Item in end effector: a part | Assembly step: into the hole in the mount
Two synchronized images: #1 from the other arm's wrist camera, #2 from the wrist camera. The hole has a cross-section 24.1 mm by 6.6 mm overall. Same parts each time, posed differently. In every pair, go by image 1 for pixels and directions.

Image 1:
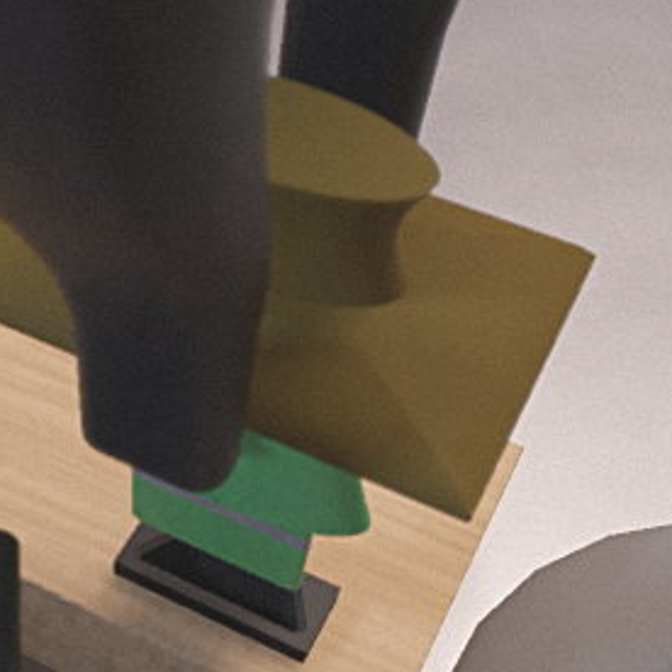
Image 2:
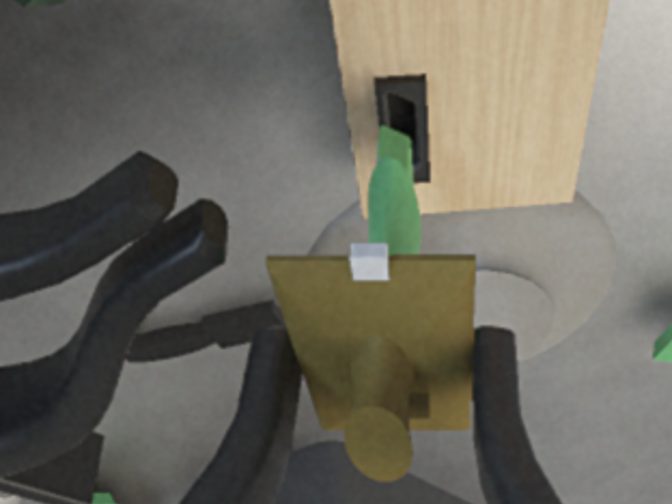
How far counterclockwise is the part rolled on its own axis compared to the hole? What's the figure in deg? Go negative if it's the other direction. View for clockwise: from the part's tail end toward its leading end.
0

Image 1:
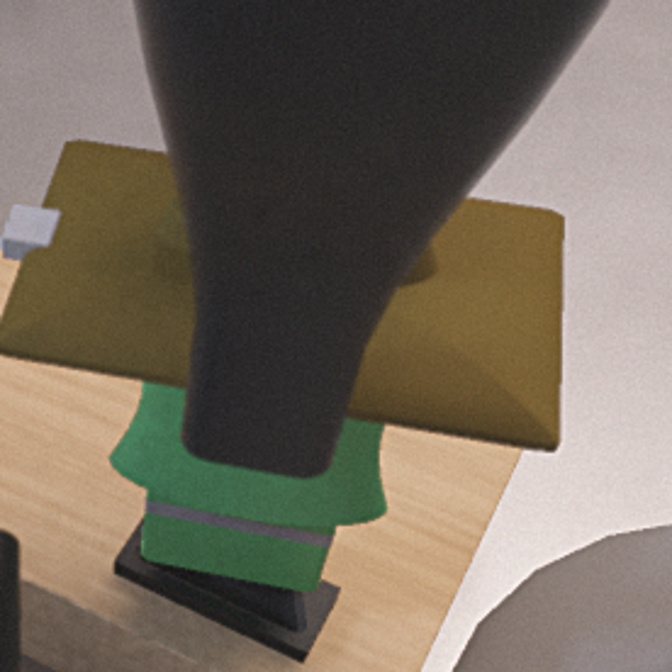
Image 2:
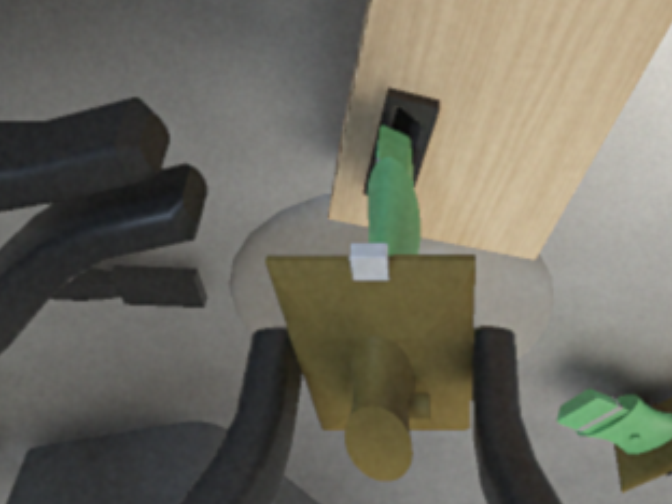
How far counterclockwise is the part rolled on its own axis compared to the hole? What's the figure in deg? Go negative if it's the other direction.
+16

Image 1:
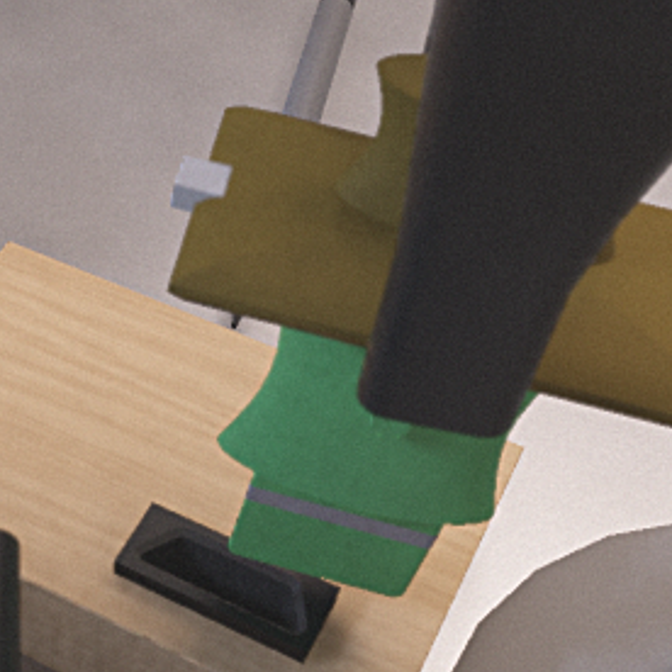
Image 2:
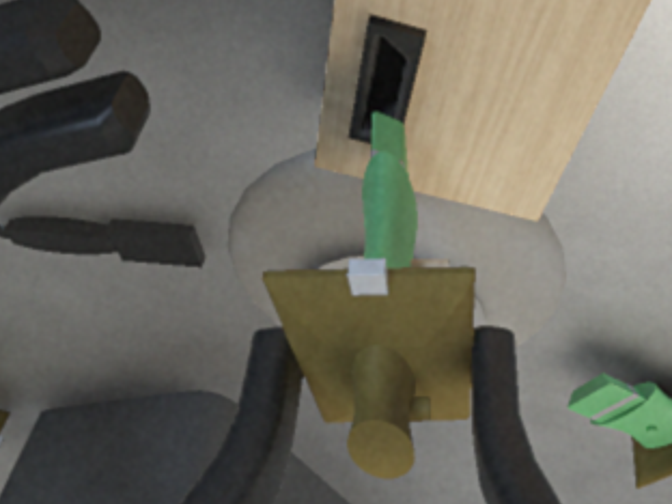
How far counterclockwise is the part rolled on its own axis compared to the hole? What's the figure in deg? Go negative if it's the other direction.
+15

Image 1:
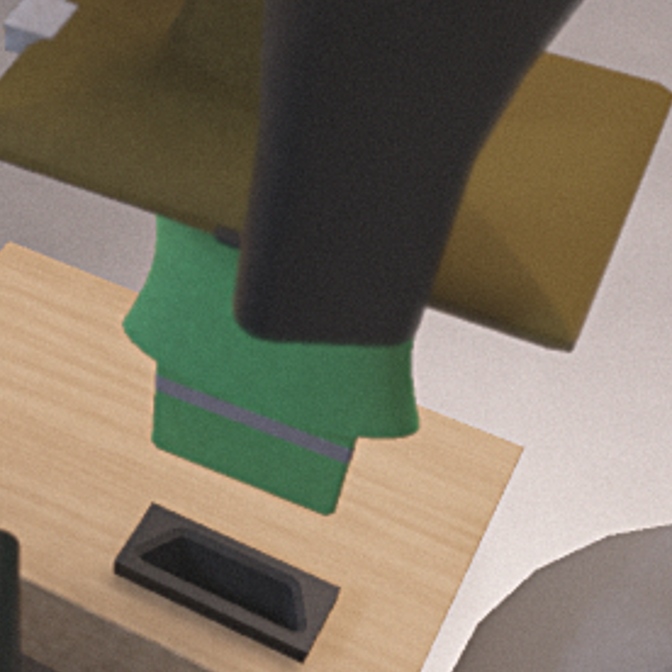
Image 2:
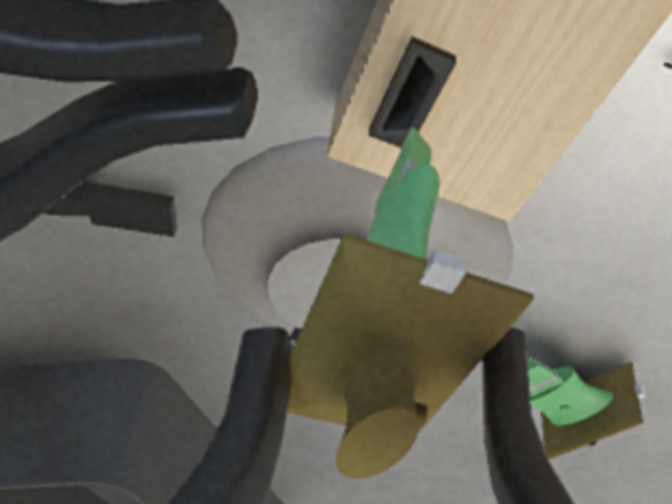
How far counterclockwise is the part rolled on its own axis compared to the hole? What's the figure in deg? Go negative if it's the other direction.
+2

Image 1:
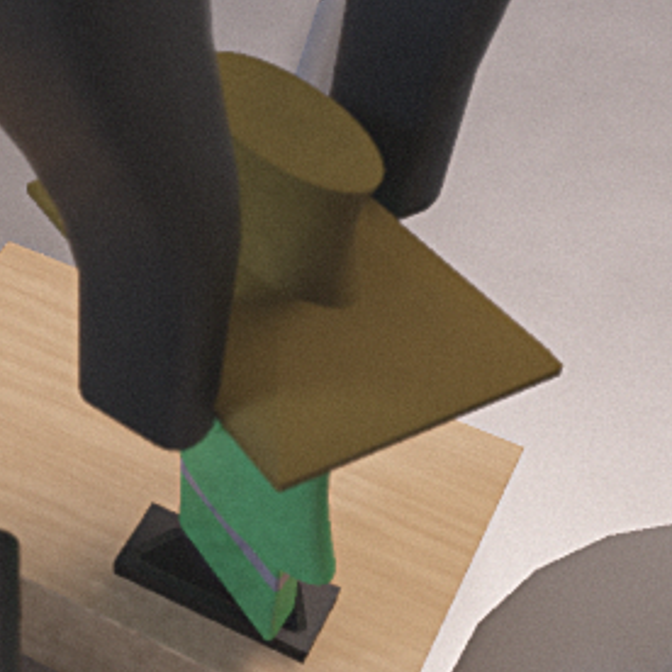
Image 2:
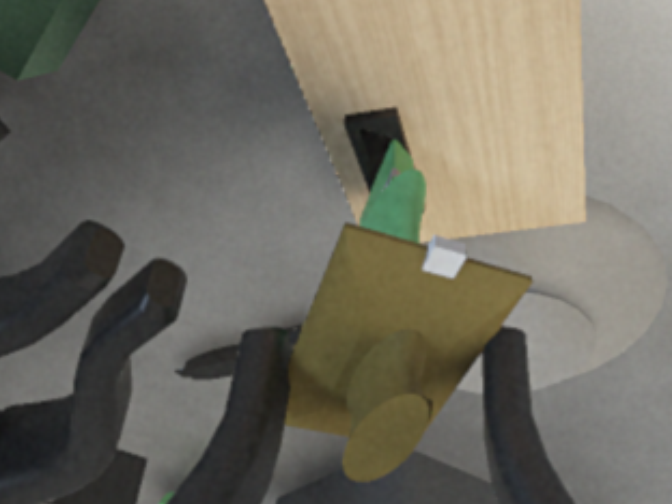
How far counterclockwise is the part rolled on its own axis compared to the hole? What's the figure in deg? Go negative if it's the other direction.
-34

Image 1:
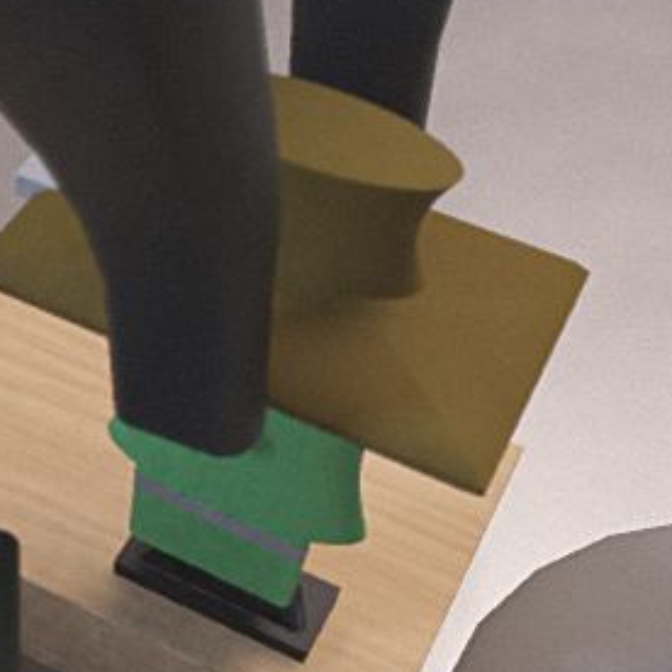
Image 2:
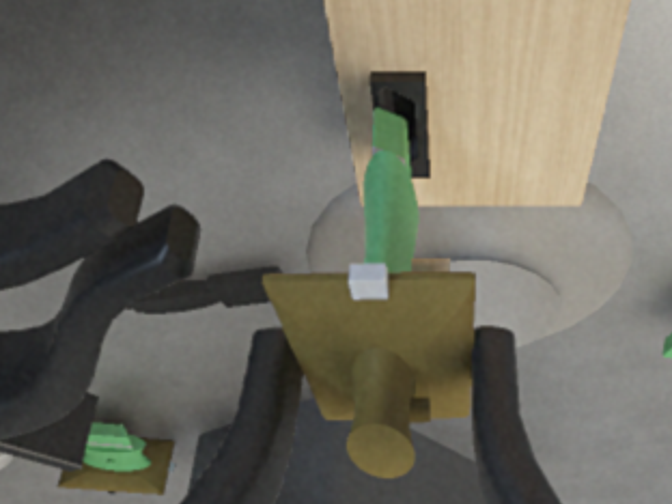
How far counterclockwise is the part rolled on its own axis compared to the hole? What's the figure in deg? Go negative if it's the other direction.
0
